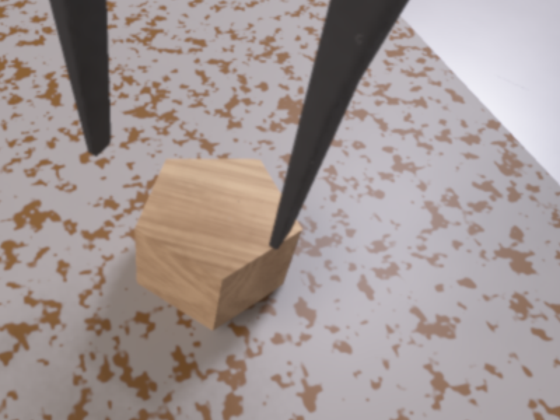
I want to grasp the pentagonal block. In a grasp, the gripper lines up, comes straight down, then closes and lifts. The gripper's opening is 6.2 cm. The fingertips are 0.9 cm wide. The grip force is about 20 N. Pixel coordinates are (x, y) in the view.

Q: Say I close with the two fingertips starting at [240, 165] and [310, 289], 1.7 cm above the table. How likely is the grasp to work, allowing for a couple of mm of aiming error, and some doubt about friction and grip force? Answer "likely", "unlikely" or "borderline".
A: likely
